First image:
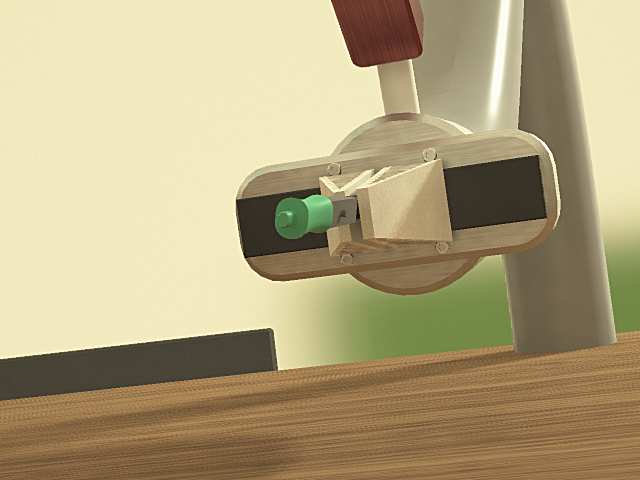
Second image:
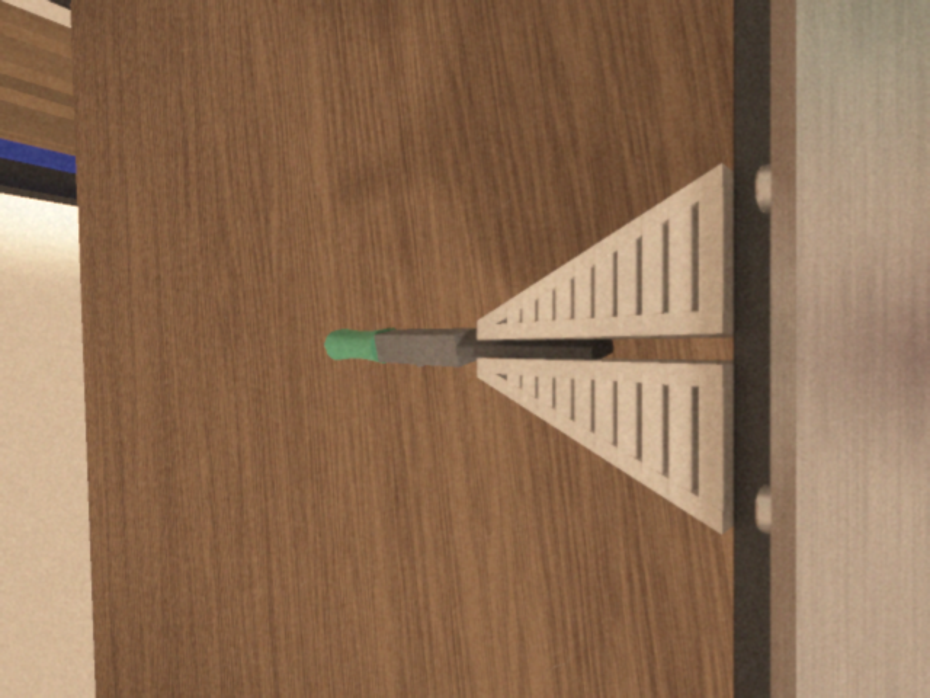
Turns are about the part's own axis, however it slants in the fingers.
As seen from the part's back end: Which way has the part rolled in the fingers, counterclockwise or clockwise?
Counterclockwise
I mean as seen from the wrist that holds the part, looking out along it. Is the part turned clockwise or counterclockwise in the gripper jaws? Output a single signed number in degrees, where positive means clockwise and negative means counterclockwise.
-14
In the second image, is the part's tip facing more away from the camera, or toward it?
Away
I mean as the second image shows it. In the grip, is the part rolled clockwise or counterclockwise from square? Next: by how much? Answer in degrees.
14° counterclockwise
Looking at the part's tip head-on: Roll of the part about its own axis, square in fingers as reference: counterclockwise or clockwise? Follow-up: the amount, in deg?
14° clockwise
